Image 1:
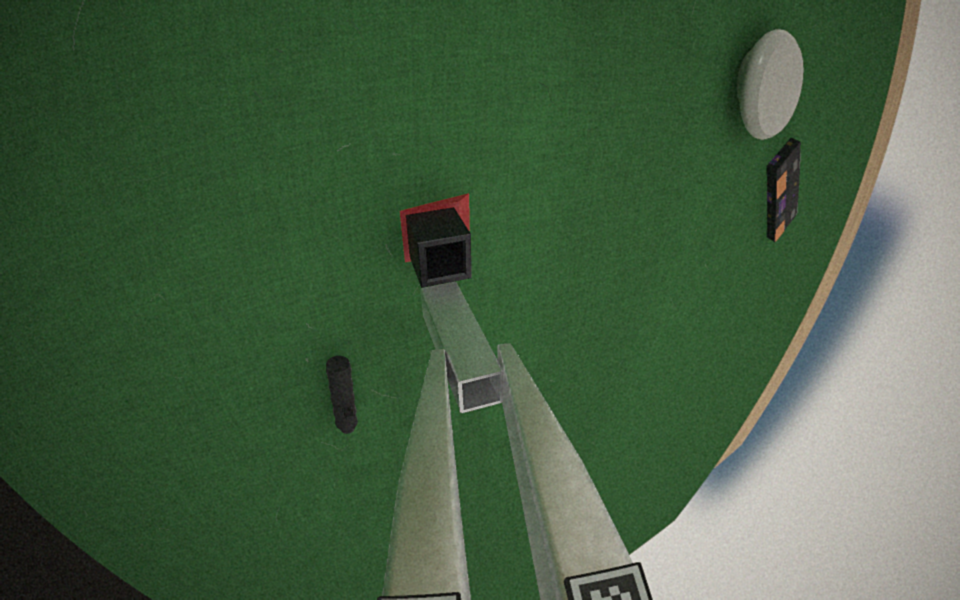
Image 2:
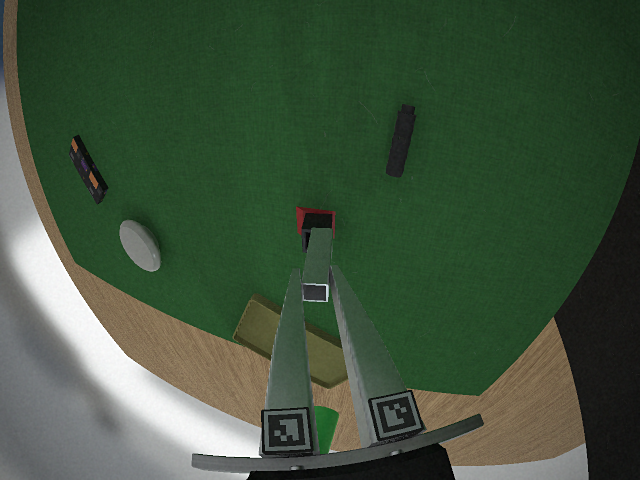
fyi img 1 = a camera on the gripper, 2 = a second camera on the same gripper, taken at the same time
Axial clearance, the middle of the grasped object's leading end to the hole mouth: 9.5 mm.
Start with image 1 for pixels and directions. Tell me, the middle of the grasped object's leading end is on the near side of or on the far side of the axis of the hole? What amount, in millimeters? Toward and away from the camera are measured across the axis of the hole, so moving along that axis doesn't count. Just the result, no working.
far side, 9 mm
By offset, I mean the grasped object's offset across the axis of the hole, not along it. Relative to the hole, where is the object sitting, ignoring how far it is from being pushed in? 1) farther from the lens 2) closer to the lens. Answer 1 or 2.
1
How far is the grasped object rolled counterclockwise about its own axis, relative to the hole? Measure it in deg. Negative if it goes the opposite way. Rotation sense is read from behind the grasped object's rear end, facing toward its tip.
0
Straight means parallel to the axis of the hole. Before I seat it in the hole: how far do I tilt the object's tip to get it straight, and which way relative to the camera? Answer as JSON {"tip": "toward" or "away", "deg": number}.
{"tip": "toward", "deg": 2}
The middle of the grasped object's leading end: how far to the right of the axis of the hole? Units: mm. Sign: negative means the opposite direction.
-9
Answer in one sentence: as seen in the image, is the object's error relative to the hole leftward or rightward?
Its error is leftward.
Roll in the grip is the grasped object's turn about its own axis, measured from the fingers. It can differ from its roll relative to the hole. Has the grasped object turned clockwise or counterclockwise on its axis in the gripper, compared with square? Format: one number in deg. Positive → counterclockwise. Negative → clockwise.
0
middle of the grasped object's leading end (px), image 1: (439, 300)
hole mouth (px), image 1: (445, 261)
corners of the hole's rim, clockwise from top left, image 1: (426, 248), (463, 242), (464, 273), (428, 280)
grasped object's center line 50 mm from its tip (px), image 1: (478, 386)
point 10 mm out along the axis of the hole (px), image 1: (452, 275)
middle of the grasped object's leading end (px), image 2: (322, 236)
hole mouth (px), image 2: (316, 242)
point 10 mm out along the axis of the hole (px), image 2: (314, 249)
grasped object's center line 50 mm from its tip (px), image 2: (315, 288)
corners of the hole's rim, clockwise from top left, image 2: (305, 233), (326, 233), (326, 250), (306, 249)
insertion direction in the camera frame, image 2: [0.09, -0.56, 0.82]
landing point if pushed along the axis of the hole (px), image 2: (323, 229)
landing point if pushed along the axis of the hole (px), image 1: (434, 286)
